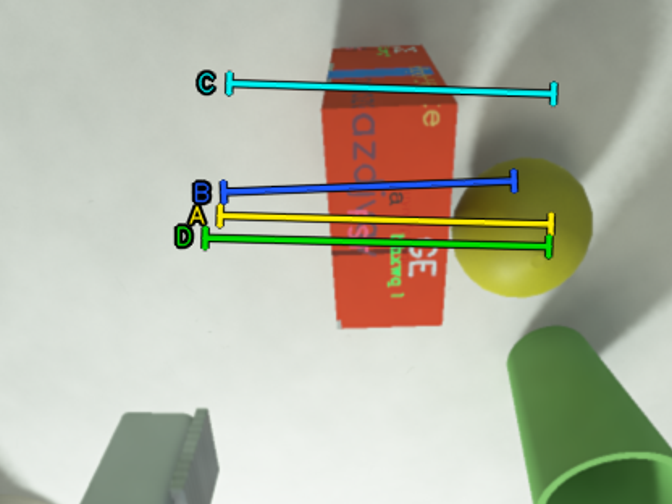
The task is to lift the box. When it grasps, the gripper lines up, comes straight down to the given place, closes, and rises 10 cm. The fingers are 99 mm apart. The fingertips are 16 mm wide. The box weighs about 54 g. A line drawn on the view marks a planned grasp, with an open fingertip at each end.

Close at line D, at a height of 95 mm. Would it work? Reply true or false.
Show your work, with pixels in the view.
Open fingertips: (205, 237) and (548, 246)
Way in: clear.
Between the pads: nothing. They close 3 mm short of it.
Answer: false
